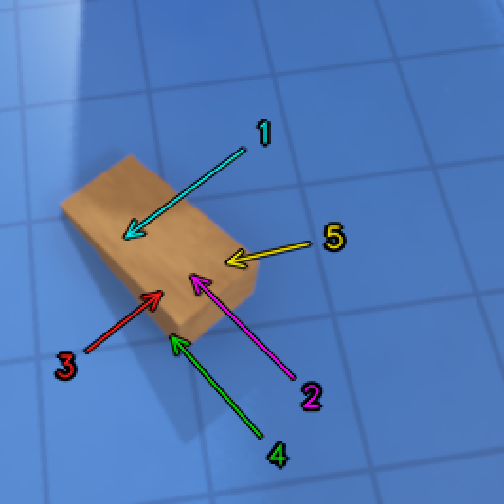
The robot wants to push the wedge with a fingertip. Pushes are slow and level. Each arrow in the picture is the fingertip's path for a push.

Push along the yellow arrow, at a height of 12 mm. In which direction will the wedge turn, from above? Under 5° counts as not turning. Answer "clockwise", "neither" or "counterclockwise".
clockwise

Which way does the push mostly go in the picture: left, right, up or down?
left

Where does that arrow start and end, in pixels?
From (308, 243) to (228, 262)
